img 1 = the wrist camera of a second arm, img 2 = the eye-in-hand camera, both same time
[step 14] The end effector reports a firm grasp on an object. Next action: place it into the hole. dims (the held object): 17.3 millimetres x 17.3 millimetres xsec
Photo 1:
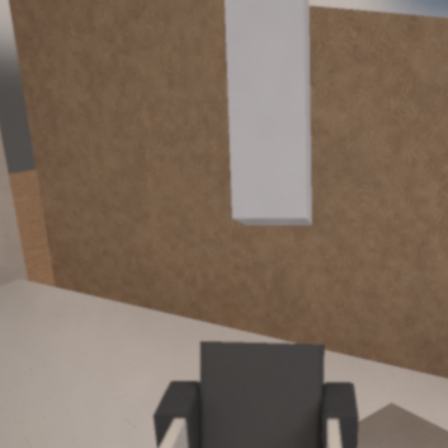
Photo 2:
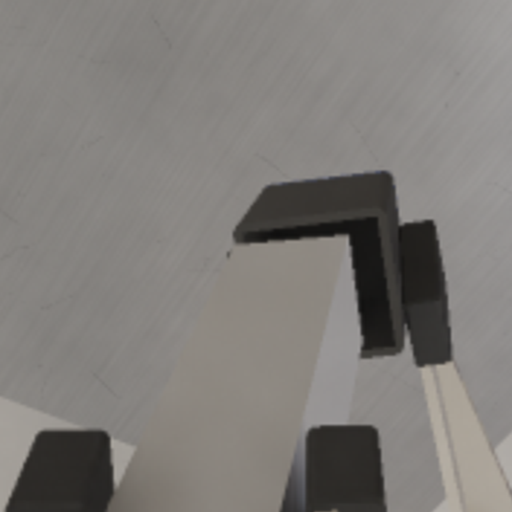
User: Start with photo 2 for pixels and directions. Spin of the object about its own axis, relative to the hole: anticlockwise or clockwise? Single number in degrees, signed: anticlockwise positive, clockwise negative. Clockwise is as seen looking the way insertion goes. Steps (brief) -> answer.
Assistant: Across its tip, its midline runs from (243, 298) to (355, 289)
Matched to the hole, that would run from (243, 300) to (355, 287)
So it's rolled about 2° clockwise
So: -2

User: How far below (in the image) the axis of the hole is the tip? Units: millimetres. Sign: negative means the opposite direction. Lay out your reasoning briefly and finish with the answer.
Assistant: Tip at (299, 293), hole at (319, 290)
Gap along the axis ≈ 29.7 mm
Pushed straight in, it lands at (315, 252)
Its miss has a component of 38.1 px toward the top of the picture
Scale that way ≈ 5.59 px/mm
Offset = 38.1 / 5.59 = 6.8 mm
So: -6.8

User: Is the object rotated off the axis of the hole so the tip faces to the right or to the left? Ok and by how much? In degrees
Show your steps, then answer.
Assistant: Tip at (299, 293)
50 mm back along its center line: (252, 441)
If it were straight, that would be at (258, 396)
The difference has a component of 7.7 px to the left
At about 8.45 px/mm, that's 7.7 / 8.45 = 0.9 mm
Its tail end leans asin(0.9 / 50) = 1° that way, so its tip points to the right
So: right, 1°

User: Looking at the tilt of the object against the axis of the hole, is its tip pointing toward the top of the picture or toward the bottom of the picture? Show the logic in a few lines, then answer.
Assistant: Tip at (299, 293)
50 mm back along its center line: (252, 441)
If it were straight, that would be at (258, 396)
The difference has a component of 45.2 px toward the bottom of the picture
At about 7.94 px/mm, that's 45.2 / 7.94 = 5.7 mm
Its tail end leans asin(5.7 / 50) = 7° that way, so its tip points toward the top of the picture
So: up
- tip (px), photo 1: (274, 221)
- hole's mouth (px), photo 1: (267, 342)
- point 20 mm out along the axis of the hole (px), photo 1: (269, 257)
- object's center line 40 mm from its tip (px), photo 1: (270, 46)
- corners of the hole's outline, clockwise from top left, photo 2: (241, 232), (377, 216), (395, 346), (264, 362)
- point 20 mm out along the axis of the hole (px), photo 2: (309, 320)
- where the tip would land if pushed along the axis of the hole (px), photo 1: (272, 343)

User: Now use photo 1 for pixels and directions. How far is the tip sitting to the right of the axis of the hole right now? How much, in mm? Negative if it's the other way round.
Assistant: 1.0
